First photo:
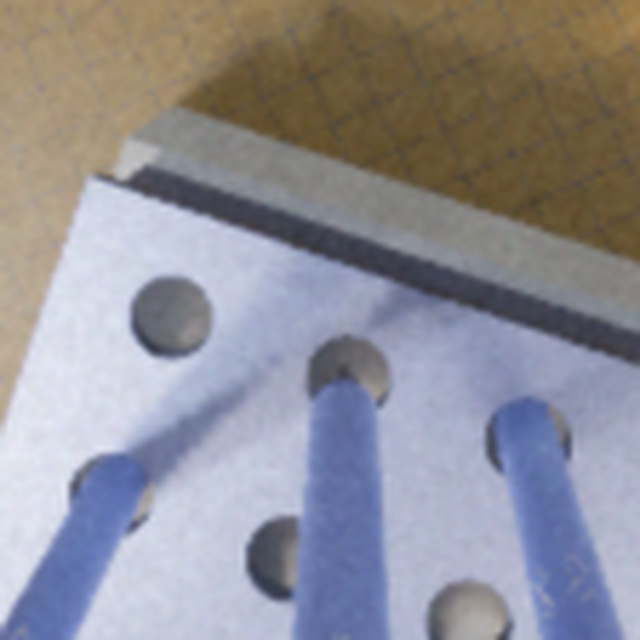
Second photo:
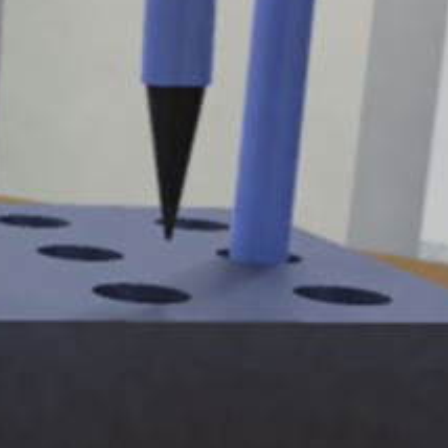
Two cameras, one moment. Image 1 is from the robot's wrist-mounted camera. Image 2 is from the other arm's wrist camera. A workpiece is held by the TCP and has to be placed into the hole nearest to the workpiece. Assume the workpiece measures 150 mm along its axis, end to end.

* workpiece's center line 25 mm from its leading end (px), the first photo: (344, 425)
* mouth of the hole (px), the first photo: (348, 379)
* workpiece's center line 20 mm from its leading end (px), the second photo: (175, 90)

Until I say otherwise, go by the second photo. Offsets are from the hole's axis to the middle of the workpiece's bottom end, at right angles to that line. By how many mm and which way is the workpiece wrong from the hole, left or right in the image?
3 mm right
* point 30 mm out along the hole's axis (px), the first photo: (341, 446)

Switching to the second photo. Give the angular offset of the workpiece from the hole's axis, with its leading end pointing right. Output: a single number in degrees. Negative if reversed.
2

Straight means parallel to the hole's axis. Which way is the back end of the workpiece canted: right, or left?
It's canted left.
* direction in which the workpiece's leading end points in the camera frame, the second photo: [-0.01, 0.97, 0.23]
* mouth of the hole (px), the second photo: (141, 293)
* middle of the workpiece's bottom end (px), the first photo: (344, 366)
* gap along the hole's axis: 0.8 cm
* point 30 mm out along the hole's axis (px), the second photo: (159, 75)
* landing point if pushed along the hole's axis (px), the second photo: (162, 299)

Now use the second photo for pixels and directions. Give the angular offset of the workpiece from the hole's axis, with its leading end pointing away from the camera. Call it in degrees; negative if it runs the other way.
0
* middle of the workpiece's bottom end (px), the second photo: (168, 239)

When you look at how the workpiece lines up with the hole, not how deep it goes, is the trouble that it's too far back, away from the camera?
No
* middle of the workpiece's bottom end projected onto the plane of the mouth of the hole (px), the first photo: (346, 351)

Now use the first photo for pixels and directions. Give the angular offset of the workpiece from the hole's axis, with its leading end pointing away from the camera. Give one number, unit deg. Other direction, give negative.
-1
